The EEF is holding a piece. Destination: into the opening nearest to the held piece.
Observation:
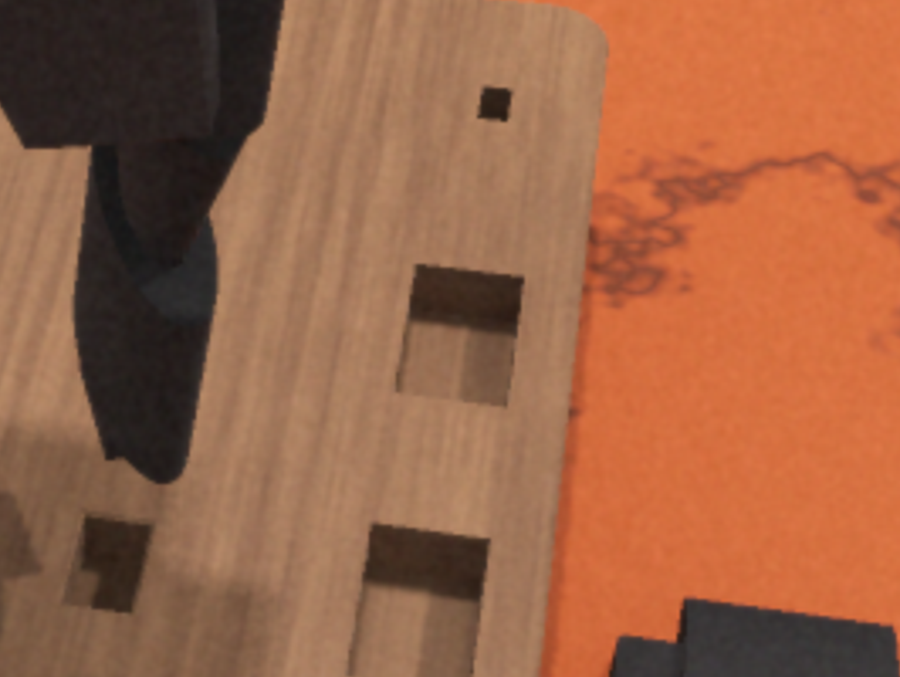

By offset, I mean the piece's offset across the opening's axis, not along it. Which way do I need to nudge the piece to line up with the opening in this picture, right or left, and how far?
Left, 1.3 mm
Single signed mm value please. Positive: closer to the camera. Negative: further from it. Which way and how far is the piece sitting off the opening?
-5.8
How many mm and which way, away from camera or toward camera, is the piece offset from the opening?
5.8 mm away from the camera.
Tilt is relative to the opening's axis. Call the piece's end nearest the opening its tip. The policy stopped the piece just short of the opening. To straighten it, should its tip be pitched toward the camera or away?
Its tip should be pitched toward the camera.
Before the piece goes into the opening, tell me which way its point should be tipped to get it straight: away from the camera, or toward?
Toward
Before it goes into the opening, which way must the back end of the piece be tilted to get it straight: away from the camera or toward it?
The back end must be tilted 4° away from the camera.
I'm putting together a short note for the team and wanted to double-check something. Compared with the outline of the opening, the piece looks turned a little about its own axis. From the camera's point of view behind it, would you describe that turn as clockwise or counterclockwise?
Counterclockwise
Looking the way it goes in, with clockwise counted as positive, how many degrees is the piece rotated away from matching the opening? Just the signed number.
-23
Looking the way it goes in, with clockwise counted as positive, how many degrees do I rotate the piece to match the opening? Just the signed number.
+23
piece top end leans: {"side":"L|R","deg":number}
{"side":"R","deg":4}
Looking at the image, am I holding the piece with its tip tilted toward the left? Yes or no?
Yes
